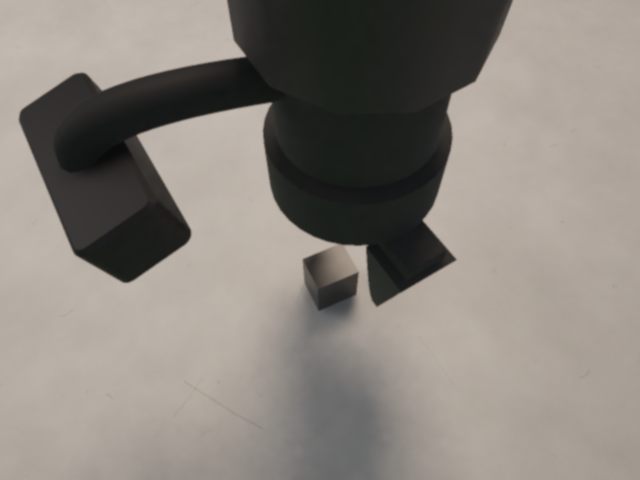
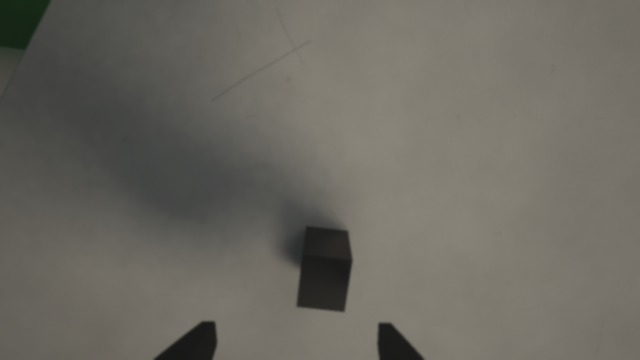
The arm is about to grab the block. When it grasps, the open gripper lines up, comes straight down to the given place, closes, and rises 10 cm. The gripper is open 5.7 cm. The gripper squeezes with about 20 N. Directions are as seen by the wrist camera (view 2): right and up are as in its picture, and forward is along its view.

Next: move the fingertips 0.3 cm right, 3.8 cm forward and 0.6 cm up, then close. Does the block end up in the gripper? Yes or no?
Yes

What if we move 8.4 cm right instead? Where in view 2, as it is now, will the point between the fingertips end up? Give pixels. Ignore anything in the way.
(534, 332)
